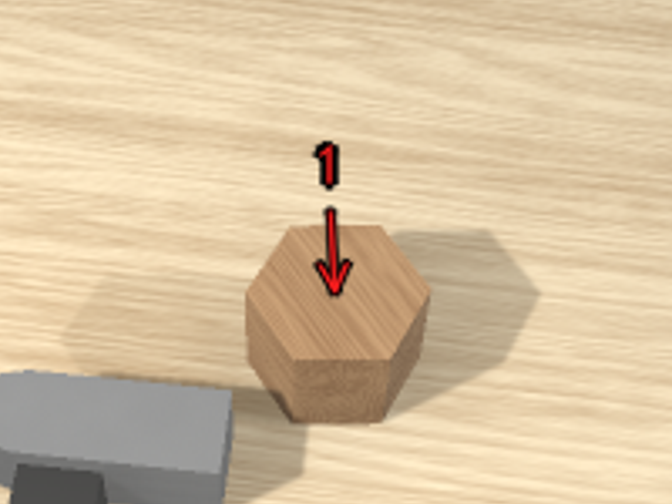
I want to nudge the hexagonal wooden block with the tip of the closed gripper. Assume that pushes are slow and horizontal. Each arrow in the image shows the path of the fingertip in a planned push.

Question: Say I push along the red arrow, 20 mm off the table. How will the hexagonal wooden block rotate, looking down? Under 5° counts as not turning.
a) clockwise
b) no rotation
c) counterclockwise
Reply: b
